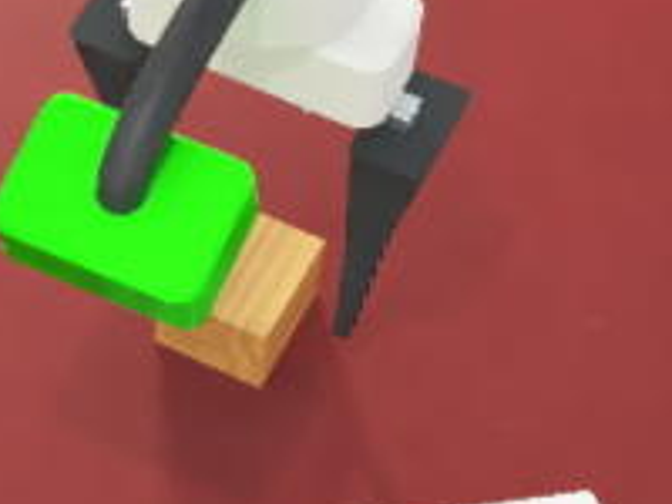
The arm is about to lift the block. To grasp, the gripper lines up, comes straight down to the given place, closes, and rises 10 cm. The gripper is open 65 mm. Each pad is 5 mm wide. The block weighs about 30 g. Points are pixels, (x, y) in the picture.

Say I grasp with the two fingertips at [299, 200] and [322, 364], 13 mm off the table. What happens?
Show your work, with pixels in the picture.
Way in: clear.
The fingers overlap it by 17 mm from their tips.
They meet a corner or a slope.
That's too steep for friction to hold.
Answer: It slips out as the fingers close.
